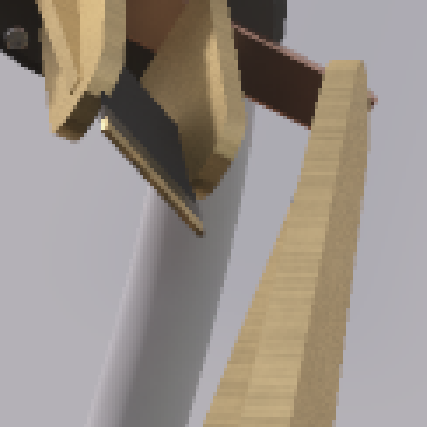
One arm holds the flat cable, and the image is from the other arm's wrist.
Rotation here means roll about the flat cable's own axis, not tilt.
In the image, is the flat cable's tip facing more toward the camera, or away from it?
Toward

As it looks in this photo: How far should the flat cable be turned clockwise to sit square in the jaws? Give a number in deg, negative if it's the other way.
-22

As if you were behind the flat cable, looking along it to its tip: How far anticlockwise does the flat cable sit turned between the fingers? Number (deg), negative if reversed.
22

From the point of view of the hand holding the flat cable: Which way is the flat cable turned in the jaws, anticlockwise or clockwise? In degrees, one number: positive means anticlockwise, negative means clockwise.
22
